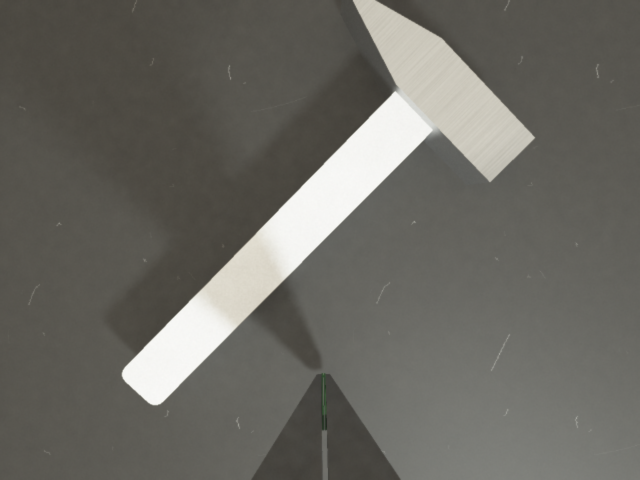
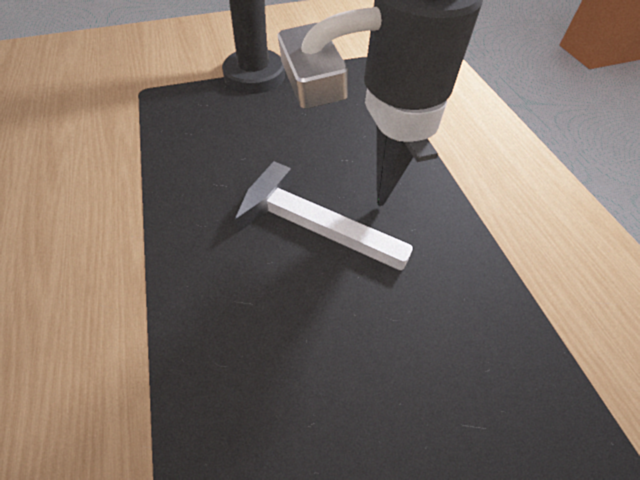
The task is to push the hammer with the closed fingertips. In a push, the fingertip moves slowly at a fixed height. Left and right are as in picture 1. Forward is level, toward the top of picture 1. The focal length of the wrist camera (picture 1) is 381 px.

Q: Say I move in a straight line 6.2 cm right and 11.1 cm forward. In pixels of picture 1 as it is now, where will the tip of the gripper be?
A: [472, 122]

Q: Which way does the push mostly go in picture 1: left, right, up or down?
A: up

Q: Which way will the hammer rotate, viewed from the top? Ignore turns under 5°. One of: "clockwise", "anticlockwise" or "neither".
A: anticlockwise

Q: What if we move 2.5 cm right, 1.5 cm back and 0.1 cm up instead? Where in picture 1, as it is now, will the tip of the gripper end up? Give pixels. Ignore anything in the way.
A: [379, 412]

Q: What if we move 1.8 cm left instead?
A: [282, 379]
